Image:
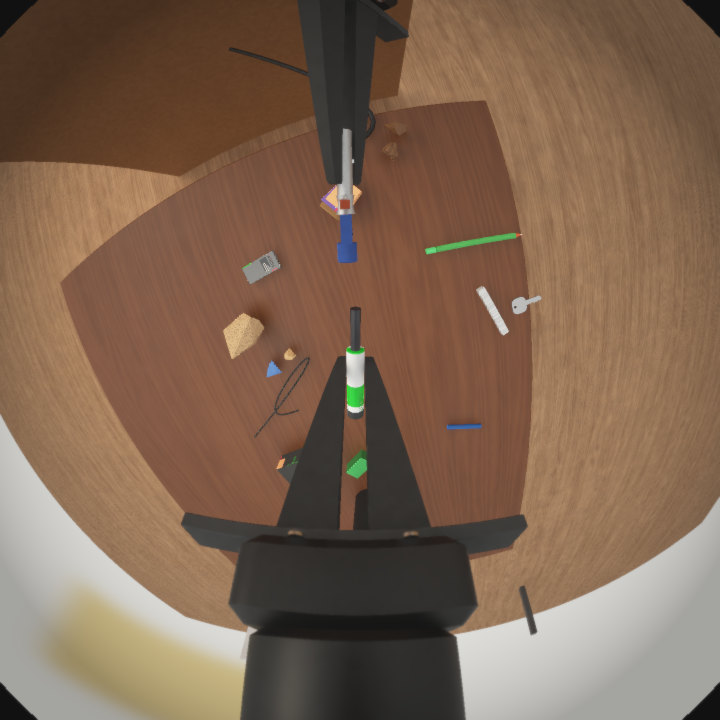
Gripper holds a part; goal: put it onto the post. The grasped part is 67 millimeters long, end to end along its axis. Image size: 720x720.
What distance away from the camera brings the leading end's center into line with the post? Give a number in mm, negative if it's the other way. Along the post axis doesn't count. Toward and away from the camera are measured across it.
1.1
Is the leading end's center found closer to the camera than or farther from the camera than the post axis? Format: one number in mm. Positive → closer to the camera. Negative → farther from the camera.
1.1
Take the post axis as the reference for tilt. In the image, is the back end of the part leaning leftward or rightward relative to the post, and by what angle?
Leftward, 2.0°
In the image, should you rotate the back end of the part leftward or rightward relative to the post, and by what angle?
Rightward, 2.0°
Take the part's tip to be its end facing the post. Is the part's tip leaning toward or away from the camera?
It's leaning toward the camera.
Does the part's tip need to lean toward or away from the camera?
It needs to lean away from the camera.
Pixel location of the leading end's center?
(347, 261)
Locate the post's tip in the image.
(355, 308)
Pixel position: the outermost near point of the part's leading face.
(347, 263)
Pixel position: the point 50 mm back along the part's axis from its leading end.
(344, 163)
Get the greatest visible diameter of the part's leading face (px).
19 px
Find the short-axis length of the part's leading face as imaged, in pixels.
3 px
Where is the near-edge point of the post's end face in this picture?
(355, 310)
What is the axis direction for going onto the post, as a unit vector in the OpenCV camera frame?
[-0.01, 0.85, 0.52]
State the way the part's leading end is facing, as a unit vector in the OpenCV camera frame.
[0.03, 0.88, 0.48]
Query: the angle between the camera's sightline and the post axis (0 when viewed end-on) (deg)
68.5°
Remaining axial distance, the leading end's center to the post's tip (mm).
26.4 mm
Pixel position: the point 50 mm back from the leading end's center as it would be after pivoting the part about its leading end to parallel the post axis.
(347, 163)
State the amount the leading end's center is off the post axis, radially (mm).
4.2 mm
